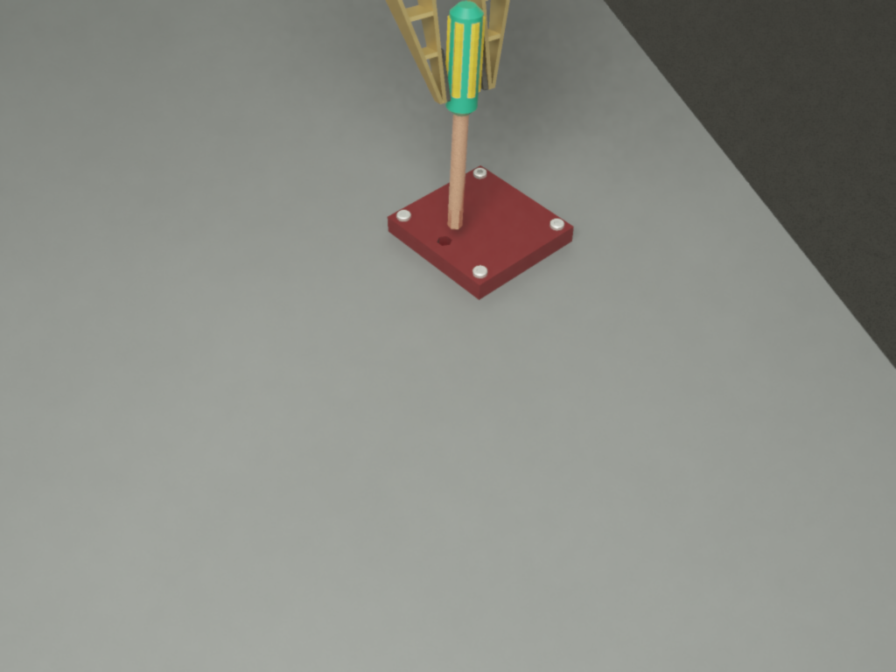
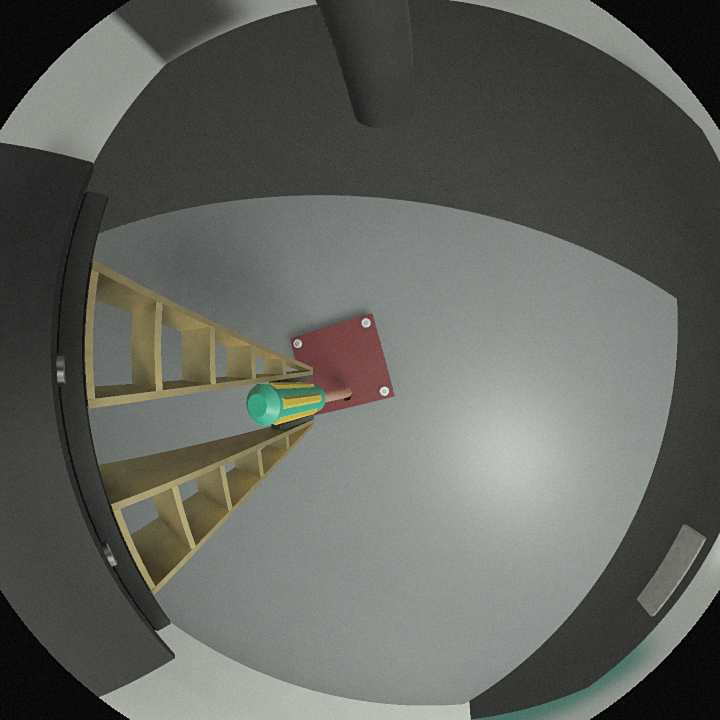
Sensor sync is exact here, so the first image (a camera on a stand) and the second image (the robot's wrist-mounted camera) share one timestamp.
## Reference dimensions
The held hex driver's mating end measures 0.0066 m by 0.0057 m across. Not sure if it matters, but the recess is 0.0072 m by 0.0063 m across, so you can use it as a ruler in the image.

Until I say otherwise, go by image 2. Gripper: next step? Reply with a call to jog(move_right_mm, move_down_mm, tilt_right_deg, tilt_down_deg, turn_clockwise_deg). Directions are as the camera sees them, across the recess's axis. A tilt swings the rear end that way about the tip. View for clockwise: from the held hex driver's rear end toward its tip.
jog(-2.6, 4.0, 4, 5, -15)
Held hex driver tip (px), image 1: (454, 226)
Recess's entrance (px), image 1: (444, 240)
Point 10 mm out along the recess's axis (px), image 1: (444, 223)
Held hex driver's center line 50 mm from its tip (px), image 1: (460, 126)
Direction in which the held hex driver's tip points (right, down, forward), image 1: [-0.04, 0.76, 0.65]
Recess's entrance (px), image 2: (346, 396)
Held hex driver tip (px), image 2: (347, 392)
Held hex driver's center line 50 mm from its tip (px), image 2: (319, 396)
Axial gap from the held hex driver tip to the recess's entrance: 0.0092 m
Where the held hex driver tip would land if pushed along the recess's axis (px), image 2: (350, 390)
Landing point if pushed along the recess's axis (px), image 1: (454, 241)
